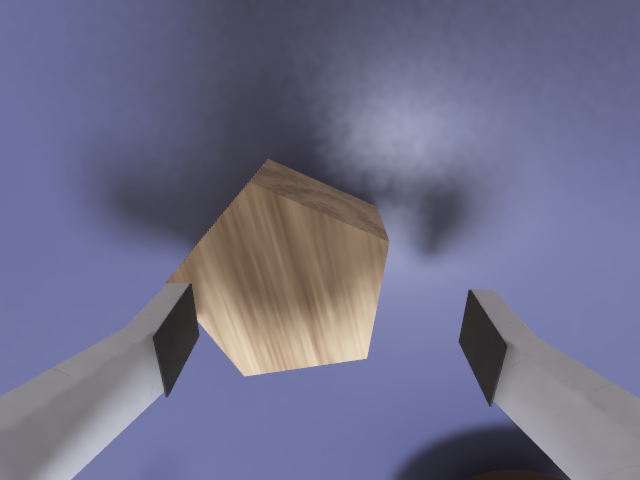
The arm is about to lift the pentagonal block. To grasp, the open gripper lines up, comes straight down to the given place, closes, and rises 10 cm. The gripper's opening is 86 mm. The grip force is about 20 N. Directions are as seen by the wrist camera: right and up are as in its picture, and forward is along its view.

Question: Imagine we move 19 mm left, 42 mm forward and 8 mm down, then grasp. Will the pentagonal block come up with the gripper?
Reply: Yes.
